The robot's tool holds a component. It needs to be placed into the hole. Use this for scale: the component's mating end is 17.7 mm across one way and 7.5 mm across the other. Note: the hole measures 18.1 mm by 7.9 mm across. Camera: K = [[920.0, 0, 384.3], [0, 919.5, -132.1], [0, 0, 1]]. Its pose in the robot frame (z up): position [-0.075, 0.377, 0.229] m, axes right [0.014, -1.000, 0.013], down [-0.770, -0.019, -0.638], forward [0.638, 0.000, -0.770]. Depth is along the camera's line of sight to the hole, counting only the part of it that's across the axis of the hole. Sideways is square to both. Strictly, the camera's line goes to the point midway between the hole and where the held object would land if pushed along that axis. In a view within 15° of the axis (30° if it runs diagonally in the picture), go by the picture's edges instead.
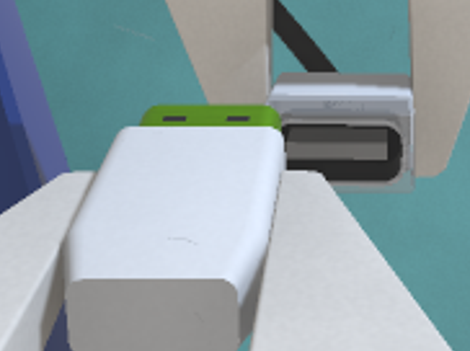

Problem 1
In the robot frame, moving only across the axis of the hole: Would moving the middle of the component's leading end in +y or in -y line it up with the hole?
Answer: -y
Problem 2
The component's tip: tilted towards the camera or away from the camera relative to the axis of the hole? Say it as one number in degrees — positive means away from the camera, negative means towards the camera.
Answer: -12.5
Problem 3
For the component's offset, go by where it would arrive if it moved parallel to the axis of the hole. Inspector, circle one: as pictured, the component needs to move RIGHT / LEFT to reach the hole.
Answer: Right
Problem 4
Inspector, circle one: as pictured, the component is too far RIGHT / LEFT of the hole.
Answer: Left
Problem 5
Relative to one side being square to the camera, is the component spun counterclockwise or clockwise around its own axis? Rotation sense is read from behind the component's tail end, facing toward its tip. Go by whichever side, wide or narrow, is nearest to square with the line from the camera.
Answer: Counterclockwise
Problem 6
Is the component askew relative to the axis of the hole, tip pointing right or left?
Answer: Left
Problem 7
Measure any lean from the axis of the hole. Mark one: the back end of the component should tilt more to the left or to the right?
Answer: left
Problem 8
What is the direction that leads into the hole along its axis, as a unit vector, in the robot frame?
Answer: [0.64, 0.00, -0.77]
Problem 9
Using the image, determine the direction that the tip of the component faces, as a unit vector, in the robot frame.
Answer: [0.81, 0.02, -0.59]
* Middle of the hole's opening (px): (336, 152)
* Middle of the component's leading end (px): (212, 130)
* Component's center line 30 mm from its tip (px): (161, 291)
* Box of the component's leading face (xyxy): [142, 103, 281, 156]
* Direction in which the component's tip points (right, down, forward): [-0.02, -0.24, 0.97]
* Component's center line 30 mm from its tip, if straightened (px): (153, 221)
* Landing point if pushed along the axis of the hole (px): (224, 110)
